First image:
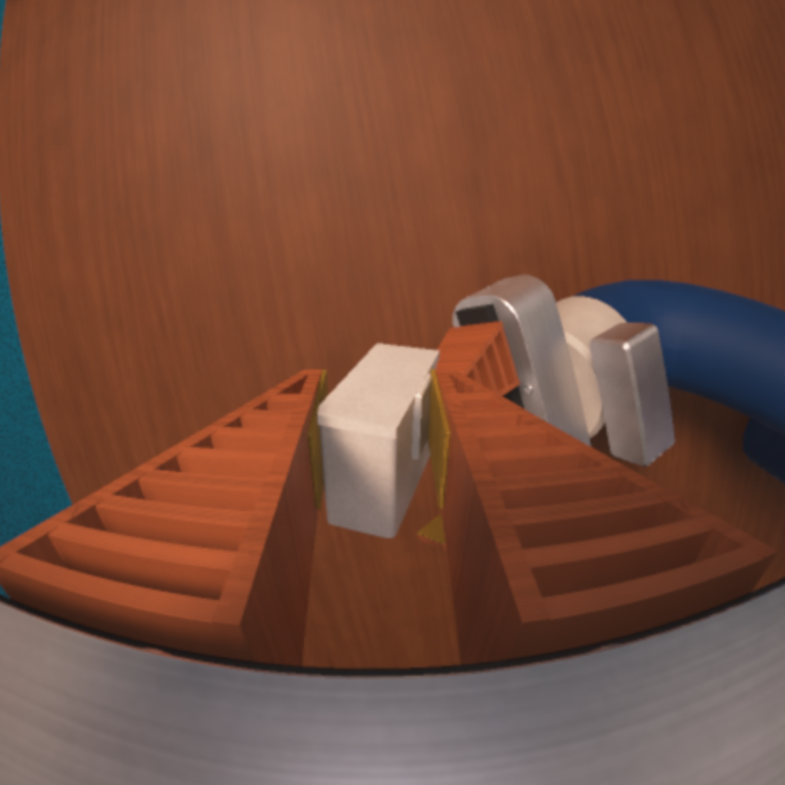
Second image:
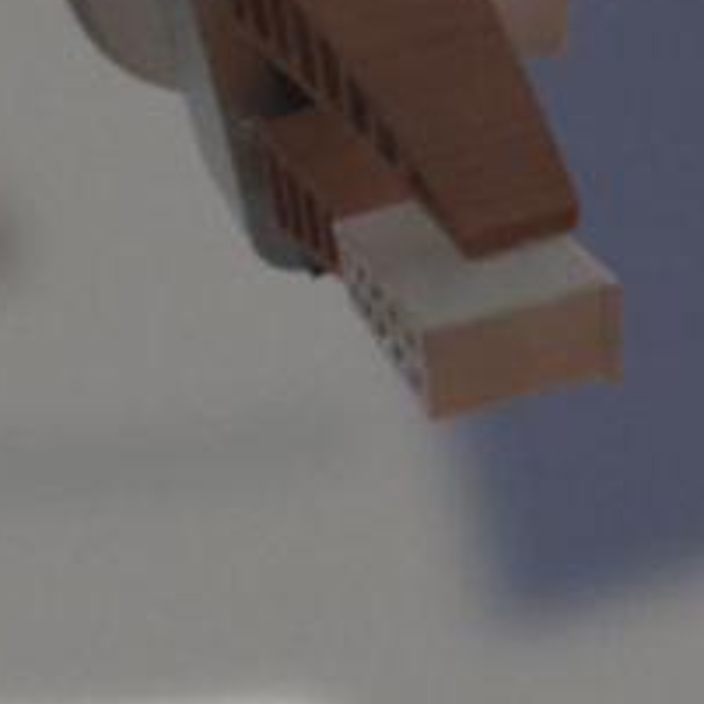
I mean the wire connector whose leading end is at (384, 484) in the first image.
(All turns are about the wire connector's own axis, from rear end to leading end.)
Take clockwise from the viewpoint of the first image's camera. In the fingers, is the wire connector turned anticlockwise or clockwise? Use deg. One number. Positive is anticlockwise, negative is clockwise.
-19
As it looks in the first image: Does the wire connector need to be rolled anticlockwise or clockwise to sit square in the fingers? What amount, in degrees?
19° anticlockwise
